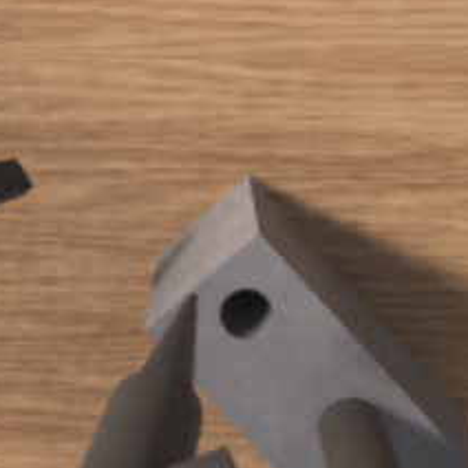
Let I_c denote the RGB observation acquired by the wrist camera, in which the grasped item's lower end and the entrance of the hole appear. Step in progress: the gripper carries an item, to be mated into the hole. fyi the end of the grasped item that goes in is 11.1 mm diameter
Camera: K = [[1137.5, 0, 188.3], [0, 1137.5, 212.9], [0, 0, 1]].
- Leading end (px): [192, 297]
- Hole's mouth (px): [246, 314]
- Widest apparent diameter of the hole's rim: 54 px
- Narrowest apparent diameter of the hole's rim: 51 px
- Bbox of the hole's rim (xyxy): [219, 288, 273, 339]
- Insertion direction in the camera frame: [0.02, -0.22, 0.98]
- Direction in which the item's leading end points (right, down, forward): [0.11, -0.25, 0.96]
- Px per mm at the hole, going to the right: 4.6
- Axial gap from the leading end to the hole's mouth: 0.020 m
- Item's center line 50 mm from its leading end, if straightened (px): [187, 390]
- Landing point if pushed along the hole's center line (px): [194, 271]
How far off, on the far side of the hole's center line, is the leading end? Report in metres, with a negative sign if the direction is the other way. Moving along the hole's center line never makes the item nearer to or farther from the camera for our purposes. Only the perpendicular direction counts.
-0.010
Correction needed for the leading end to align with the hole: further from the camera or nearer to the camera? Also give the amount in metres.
Further, 0.010 m
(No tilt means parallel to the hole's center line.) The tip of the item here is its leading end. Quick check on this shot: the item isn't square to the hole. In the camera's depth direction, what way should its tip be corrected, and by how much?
Away from the camera, 2°
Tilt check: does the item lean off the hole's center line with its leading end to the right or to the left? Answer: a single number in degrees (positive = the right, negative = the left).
5
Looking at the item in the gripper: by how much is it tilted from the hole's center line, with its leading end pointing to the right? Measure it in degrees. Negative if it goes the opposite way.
5
